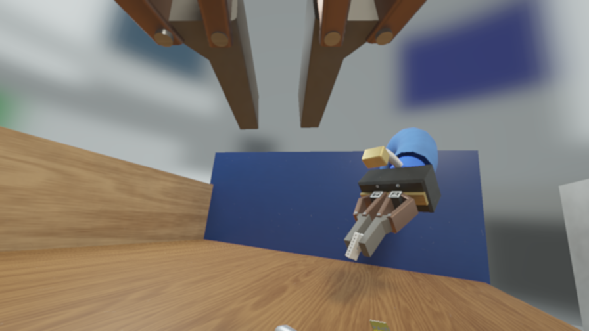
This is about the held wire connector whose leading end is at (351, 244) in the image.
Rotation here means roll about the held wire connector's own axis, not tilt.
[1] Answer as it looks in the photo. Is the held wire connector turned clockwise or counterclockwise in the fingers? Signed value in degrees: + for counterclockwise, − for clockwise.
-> -17

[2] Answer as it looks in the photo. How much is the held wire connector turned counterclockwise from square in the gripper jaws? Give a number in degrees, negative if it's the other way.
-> -17

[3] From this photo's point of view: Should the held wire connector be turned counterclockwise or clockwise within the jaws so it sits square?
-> Counterclockwise

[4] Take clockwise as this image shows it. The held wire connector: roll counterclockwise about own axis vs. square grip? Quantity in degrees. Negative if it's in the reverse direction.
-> -17
